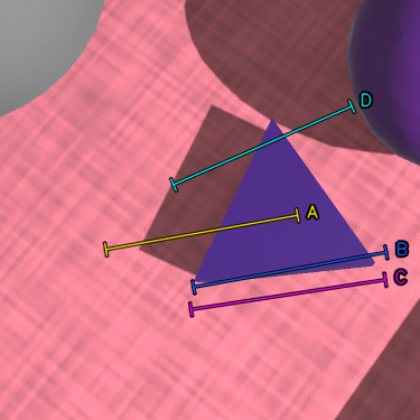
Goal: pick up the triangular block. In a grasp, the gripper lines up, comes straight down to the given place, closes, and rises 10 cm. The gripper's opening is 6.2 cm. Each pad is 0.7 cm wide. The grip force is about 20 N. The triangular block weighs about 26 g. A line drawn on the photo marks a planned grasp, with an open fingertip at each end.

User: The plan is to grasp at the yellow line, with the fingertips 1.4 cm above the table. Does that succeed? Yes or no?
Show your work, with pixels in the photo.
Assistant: Open fingertips: [105, 249] and [297, 215]
Way in: a finger hits the triangular block at [307, 220].
Answer: No
